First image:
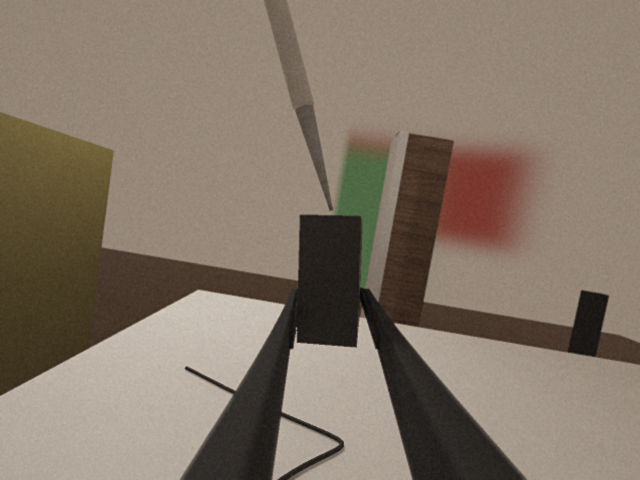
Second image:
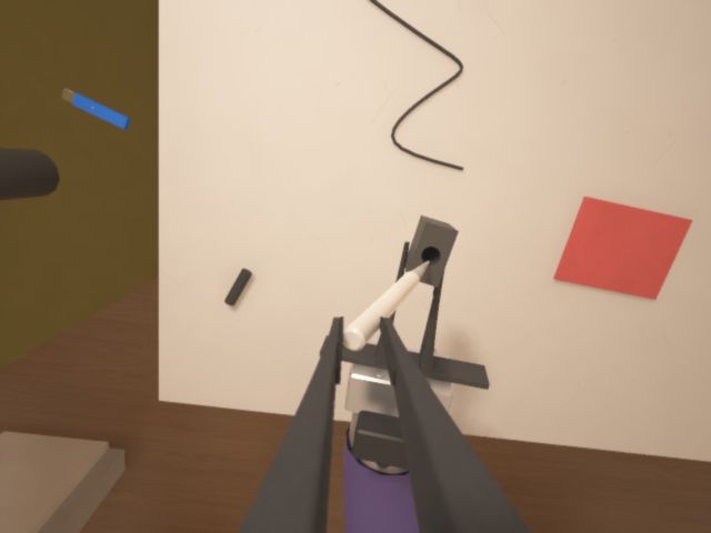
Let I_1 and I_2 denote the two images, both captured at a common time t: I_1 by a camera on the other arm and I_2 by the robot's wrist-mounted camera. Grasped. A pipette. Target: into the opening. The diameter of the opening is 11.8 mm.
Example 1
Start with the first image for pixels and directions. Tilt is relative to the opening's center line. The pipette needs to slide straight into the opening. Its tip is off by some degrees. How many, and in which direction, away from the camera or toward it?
4 degrees, away from the camera.
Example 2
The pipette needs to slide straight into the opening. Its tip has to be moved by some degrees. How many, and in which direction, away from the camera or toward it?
4 degrees, toward the camera.
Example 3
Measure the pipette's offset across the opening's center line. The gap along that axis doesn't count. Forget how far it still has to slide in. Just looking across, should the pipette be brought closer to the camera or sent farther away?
farther away
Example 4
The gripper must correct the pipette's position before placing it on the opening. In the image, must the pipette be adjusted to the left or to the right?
To the right
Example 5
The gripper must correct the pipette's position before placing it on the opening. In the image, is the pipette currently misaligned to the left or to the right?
To the left
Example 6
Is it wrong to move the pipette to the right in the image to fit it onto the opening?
No
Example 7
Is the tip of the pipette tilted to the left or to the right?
The tip is tilted to the right.
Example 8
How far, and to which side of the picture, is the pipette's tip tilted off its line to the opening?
17° to the right
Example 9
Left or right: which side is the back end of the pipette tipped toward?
Left
